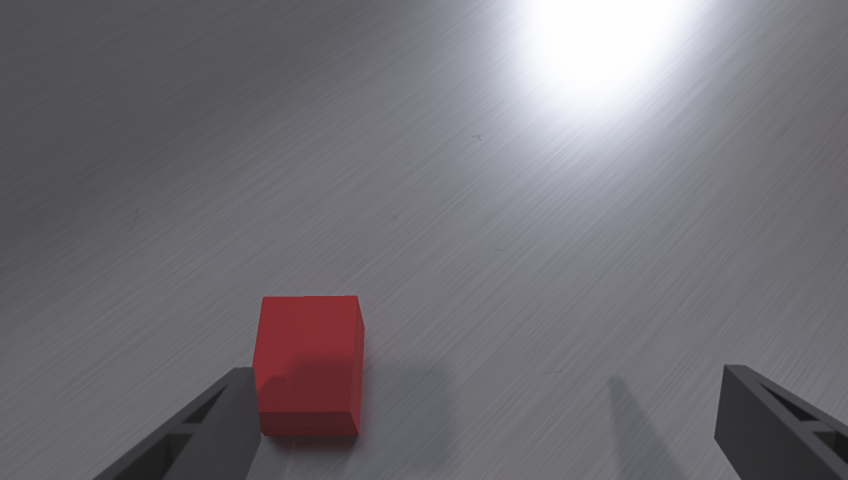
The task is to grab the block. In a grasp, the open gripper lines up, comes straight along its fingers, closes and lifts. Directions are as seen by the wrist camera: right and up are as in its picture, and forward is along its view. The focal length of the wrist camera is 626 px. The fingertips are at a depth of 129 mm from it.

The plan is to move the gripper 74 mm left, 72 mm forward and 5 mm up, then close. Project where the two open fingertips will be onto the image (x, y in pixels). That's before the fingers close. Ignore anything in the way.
(86, 331) and (380, 329)

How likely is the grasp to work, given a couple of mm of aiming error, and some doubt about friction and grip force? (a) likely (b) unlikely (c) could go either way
a

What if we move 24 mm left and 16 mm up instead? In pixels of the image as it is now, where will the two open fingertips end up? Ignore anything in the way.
(141, 327) and (600, 324)

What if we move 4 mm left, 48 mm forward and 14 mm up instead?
(288, 312) and (624, 309)

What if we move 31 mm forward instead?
(289, 372) and (661, 370)

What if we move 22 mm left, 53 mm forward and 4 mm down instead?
(232, 368) and (558, 366)

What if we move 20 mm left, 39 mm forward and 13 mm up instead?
(220, 318) and (573, 316)

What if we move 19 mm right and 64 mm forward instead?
(374, 350) and (683, 348)

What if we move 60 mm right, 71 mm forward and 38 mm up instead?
(502, 227) and (801, 224)
